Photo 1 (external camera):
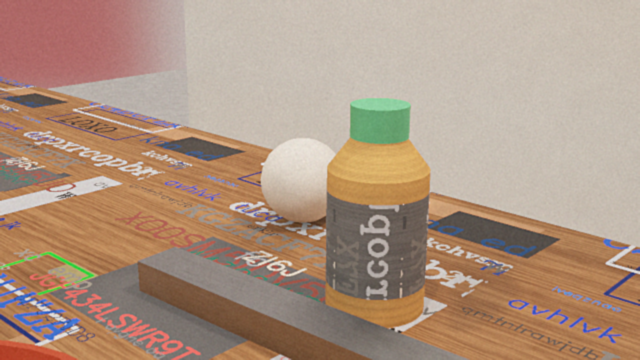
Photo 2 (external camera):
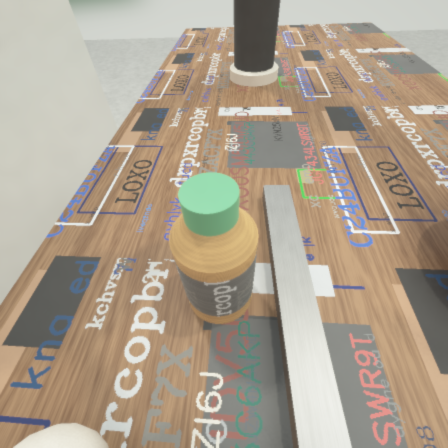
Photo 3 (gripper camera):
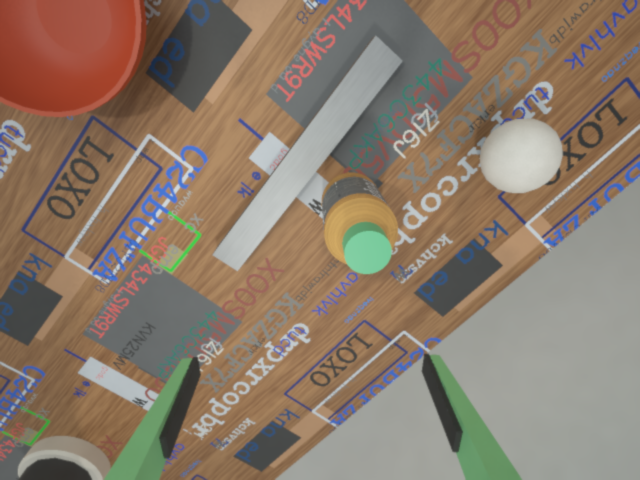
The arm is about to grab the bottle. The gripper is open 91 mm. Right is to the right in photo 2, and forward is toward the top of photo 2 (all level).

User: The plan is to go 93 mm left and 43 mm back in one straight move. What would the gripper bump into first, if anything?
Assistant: Nothing
